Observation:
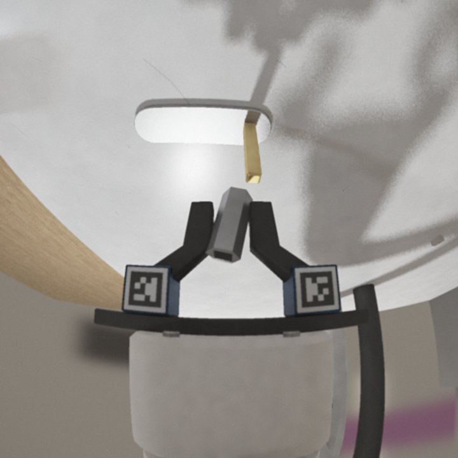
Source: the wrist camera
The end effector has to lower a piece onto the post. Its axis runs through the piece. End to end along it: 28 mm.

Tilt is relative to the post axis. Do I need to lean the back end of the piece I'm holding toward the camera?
No.
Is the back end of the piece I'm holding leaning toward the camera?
Yes.
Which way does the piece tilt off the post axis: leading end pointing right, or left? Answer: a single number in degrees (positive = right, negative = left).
12
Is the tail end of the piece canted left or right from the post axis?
left
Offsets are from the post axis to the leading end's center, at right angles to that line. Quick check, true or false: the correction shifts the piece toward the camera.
True
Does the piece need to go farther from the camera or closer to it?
Closer to the camera, by 2.9 mm.
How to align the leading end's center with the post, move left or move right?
right
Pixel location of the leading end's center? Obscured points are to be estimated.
[238, 196]
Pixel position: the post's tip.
[253, 179]
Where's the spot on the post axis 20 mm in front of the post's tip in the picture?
[256, 219]
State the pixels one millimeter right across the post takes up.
2.4
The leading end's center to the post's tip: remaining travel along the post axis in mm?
6.4 mm
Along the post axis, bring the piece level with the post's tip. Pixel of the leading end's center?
[237, 184]
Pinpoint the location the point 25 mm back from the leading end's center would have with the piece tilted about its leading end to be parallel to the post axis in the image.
[239, 250]
